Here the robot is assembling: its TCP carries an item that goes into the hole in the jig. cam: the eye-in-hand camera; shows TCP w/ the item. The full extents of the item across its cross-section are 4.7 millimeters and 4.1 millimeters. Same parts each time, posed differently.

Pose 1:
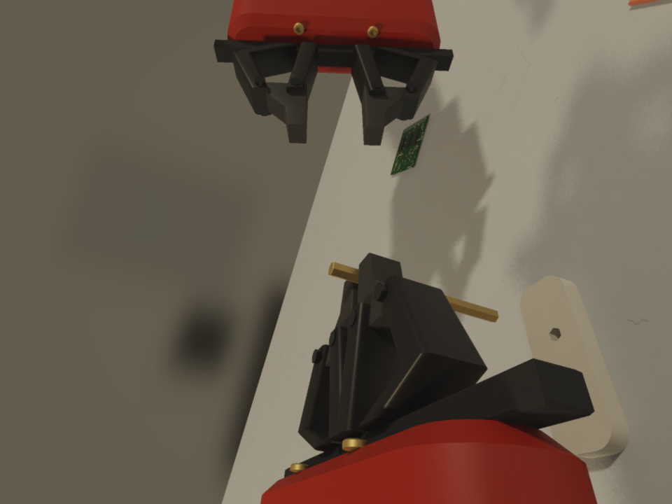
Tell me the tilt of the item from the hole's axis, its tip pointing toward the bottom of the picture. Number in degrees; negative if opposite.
0
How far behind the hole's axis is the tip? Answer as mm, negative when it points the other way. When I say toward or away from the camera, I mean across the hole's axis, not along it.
0
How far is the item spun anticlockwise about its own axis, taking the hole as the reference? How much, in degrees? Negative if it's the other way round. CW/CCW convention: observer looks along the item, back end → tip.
0
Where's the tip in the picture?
[494, 316]

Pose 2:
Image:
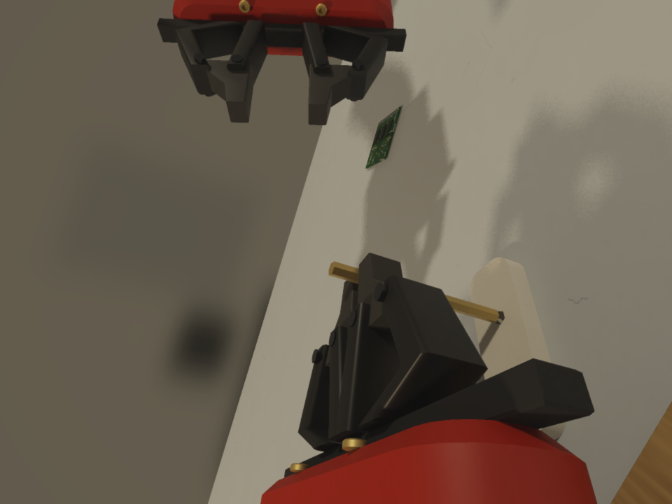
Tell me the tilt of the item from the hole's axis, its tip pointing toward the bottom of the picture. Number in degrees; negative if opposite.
0
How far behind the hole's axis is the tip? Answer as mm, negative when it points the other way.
0
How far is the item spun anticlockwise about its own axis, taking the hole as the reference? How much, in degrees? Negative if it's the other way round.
10
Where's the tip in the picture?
[495, 316]

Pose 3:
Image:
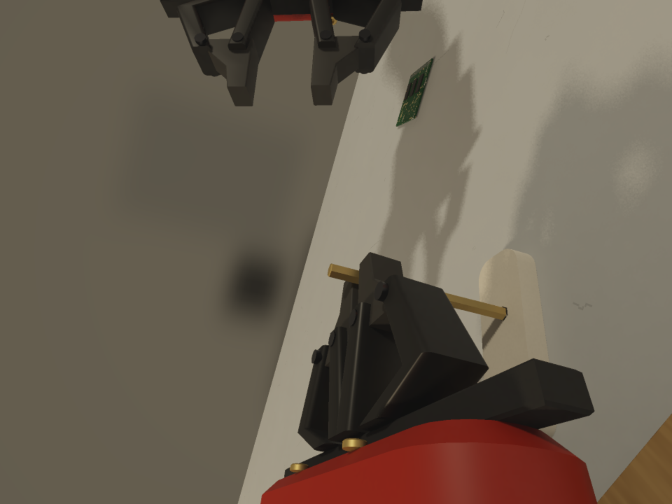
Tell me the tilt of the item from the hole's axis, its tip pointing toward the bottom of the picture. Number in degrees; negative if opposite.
0
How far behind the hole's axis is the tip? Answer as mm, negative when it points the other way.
0
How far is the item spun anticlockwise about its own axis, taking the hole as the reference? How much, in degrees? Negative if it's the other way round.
0
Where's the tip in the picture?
[502, 313]

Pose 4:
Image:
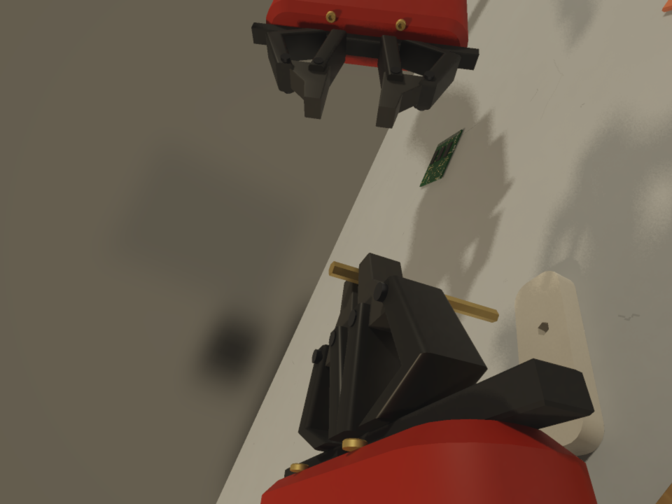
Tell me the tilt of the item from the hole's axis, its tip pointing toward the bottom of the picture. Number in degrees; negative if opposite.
-7
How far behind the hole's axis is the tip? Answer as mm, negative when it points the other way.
3
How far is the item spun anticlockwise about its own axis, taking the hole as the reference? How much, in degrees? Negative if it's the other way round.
18
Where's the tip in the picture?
[494, 316]

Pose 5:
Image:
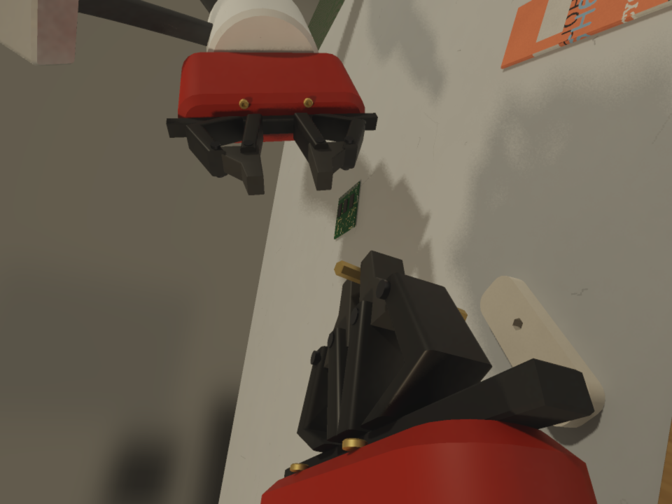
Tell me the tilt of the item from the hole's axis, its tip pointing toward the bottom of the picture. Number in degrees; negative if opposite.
7
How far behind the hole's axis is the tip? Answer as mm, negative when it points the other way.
1
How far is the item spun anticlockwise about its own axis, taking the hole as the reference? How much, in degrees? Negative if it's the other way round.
2
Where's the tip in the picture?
[462, 316]

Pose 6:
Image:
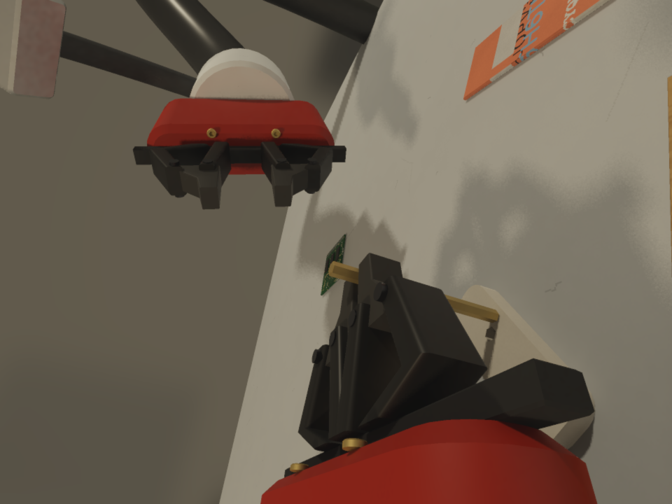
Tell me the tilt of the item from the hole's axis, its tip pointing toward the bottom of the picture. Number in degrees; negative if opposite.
0
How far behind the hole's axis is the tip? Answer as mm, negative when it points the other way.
0
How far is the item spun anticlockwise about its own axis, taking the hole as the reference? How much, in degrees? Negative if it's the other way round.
-5
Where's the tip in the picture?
[494, 316]

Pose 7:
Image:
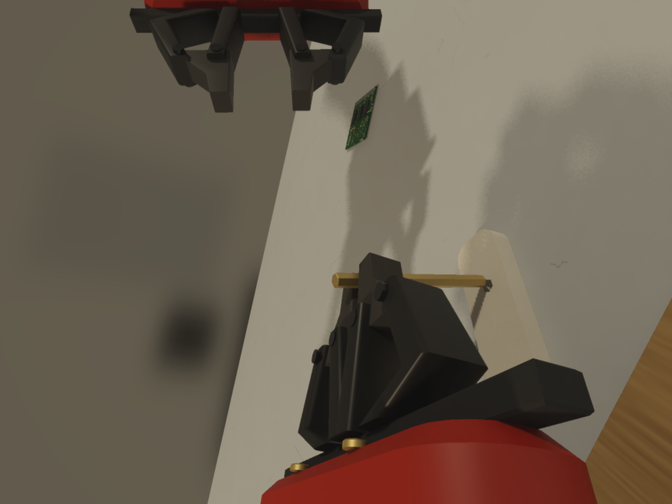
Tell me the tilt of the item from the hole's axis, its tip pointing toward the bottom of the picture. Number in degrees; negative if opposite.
-9
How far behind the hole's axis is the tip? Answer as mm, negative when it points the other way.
1
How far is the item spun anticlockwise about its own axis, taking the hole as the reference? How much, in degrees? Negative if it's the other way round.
17
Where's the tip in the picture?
[481, 281]

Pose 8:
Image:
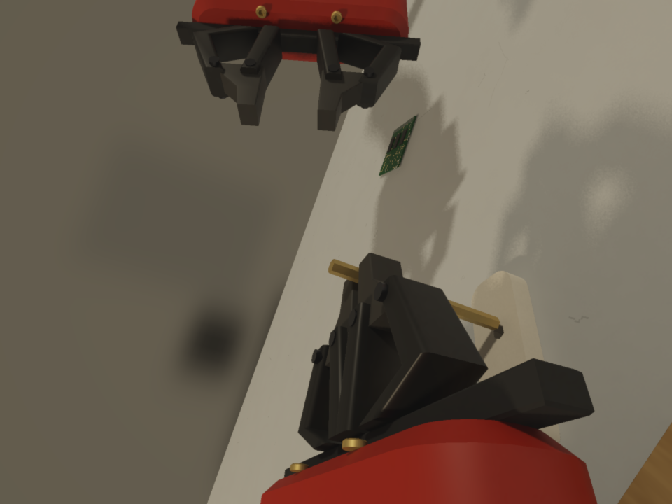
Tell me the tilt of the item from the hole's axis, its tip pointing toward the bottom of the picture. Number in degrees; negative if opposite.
0
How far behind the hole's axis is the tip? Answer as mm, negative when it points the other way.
0
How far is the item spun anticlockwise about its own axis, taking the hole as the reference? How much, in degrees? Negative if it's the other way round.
20
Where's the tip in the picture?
[495, 324]
